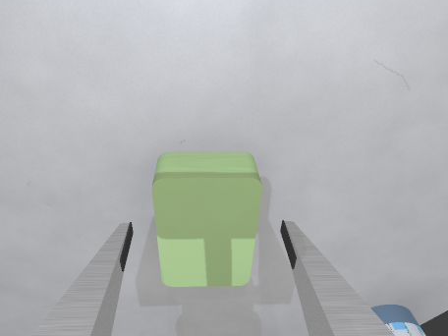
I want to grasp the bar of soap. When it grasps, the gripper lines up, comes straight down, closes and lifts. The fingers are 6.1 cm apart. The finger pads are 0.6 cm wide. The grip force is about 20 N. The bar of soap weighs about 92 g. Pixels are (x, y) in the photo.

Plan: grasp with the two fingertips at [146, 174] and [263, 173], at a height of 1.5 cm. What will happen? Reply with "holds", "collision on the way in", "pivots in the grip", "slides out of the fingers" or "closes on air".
holds
